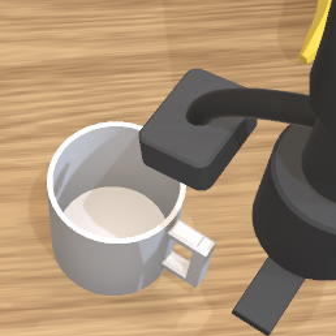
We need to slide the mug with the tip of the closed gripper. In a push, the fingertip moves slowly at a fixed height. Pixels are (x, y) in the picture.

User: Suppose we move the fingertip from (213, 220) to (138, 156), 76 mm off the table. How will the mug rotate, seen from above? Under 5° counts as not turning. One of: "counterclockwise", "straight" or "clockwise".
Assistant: counterclockwise
